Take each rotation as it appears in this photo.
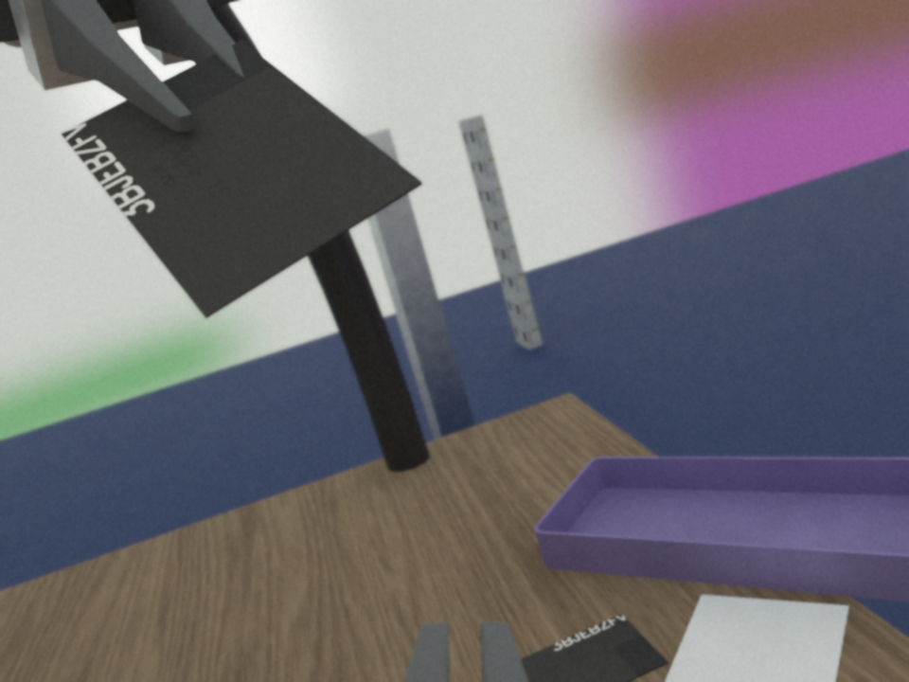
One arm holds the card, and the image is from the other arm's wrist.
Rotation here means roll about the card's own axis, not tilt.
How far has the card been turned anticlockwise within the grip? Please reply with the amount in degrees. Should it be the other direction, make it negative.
16
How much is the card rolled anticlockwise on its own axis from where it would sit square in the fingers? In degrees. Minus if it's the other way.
16
